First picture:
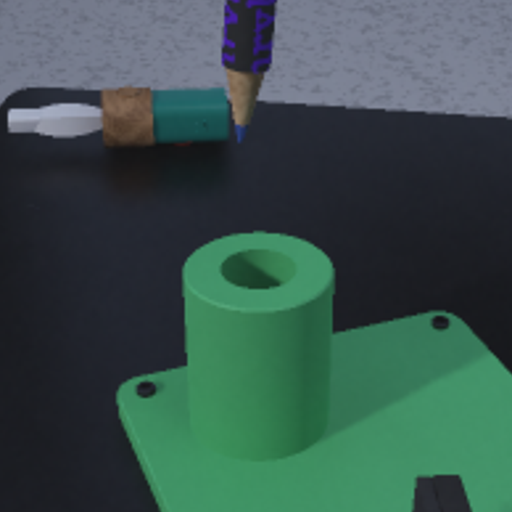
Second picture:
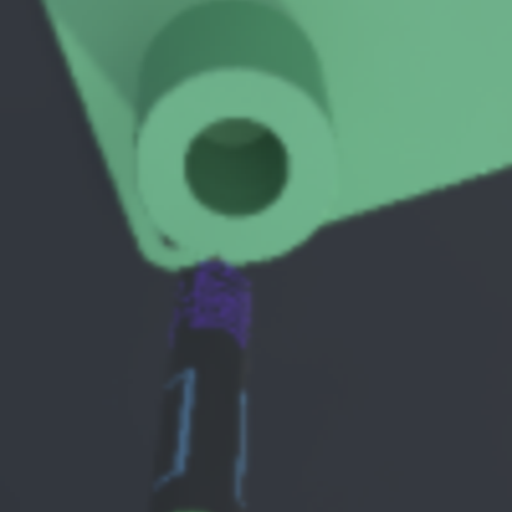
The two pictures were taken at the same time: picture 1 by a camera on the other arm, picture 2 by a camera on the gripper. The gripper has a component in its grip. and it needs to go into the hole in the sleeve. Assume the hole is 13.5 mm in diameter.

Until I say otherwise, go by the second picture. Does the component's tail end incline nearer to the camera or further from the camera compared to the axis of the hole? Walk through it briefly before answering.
If it were straight, the component would be seen about 22° from end-on
It's seen about 17° from end-on
Its tail end leans 22 - 17 = 5° nearer to the camera, so its leading end points further from the camera
Final answer: Nearer
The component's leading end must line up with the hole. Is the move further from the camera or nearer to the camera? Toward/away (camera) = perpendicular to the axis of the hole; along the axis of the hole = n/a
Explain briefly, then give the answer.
The second picture: leading end at (216, 257), hole at (236, 167)
The first picture: leading end at (240, 141), hole at (258, 268)
Let g be the gap along the axis, d the offset away from the second picture's camera, and s the offset to the right in the second picture
s ≈ -2.9 mm
In the second picture it looks 10.2 mm out along the axis: 0.34 g + 0.94 d + 0.02 s = 10.2
In the first picture it looks 21.1 mm out along the axis: 0.86 g - 0.03 d - 0.52 s = 21.1
Solving: g = 22.9 mm, d = 2.6 mm
Final answer: Nearer
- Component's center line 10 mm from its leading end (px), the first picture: (244, 84)
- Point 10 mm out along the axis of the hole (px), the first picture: (258, 218)
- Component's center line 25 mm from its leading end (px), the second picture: (210, 328)
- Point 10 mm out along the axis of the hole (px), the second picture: (238, 195)
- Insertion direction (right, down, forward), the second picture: [-0.10, -0.44, 0.89]
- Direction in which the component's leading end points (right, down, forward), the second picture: [-0.07, -0.36, 0.93]
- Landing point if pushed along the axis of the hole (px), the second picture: (214, 188)
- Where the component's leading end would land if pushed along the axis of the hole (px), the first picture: (242, 260)
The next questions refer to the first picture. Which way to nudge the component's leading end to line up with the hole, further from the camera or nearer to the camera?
Nearer
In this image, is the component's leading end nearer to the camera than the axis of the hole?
No
